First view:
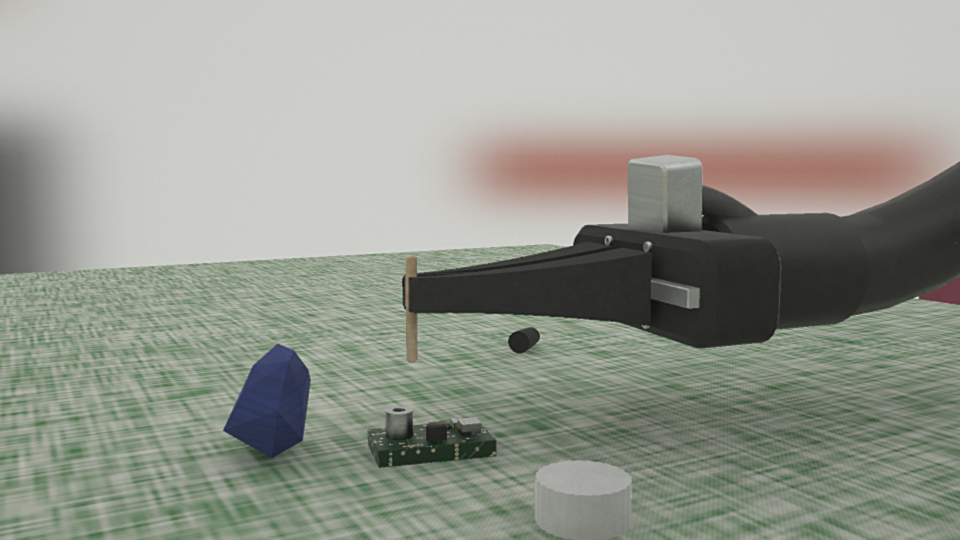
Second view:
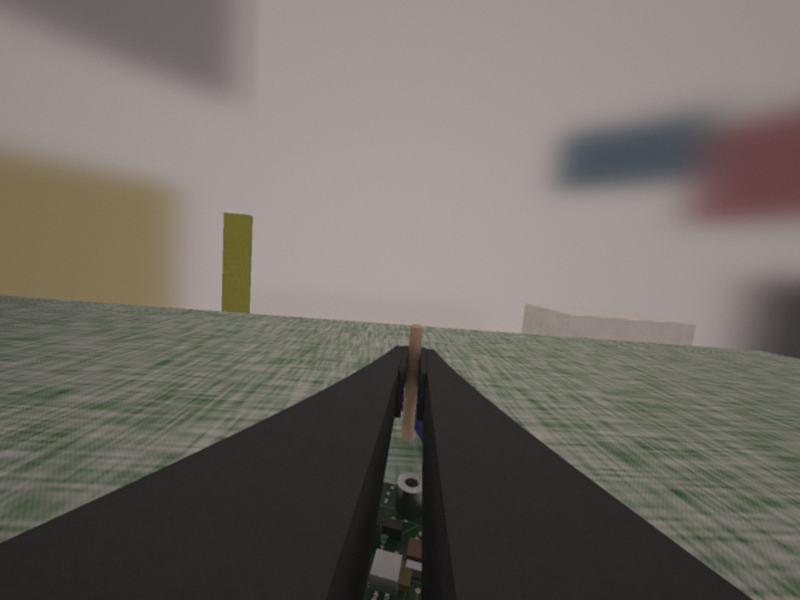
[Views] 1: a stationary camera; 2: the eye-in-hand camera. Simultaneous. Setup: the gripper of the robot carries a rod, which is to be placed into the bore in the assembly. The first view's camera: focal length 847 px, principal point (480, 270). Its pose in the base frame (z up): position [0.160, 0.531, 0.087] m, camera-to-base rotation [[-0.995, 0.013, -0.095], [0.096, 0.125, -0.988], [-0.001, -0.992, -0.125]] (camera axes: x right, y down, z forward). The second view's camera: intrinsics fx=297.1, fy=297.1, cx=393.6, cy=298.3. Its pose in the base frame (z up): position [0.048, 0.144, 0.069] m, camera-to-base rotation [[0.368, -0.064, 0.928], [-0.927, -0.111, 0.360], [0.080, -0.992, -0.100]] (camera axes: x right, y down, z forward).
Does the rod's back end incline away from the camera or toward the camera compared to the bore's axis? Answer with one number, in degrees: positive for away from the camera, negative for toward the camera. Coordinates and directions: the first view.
0

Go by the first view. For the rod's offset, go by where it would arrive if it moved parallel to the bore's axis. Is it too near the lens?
Yes
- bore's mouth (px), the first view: (399, 409)
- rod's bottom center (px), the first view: (412, 361)
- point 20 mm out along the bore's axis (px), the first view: (398, 364)
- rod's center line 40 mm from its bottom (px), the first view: (411, 268)
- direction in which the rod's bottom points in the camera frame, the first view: [0.00, 0.99, 0.13]
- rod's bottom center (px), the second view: (406, 438)
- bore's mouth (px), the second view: (411, 482)
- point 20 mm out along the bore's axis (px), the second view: (415, 436)
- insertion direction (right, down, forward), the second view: [-0.08, 0.99, 0.10]
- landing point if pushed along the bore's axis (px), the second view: (402, 489)
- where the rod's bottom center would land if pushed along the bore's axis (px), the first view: (412, 410)
